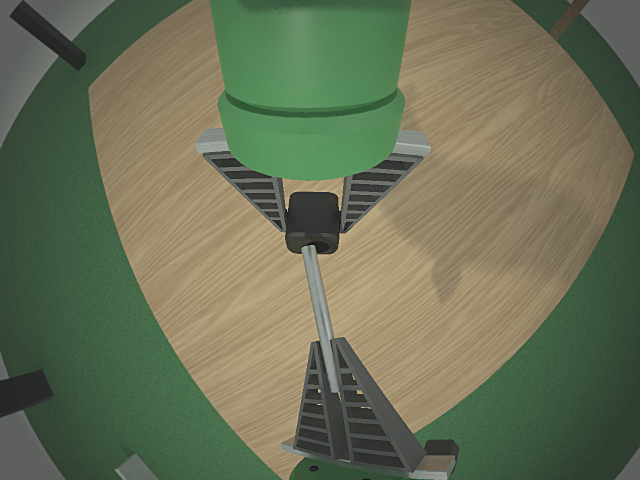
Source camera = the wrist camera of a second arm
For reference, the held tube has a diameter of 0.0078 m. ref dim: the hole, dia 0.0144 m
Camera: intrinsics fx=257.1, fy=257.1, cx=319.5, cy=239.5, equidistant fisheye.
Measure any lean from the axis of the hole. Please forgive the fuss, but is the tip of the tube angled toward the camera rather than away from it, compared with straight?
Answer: Yes
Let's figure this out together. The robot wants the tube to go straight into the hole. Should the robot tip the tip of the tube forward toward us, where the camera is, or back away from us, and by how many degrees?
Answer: Back away from us, 12 degrees.
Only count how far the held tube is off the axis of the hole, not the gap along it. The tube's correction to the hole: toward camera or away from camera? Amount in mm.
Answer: Away from camera, 14 mm.
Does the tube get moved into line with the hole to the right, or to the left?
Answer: right
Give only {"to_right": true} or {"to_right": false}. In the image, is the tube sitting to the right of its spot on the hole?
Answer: {"to_right": false}
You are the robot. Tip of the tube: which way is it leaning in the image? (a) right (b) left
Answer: b
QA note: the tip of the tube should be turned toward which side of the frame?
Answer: Right
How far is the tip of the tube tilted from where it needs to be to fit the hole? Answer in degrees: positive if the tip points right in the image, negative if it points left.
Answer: -13°
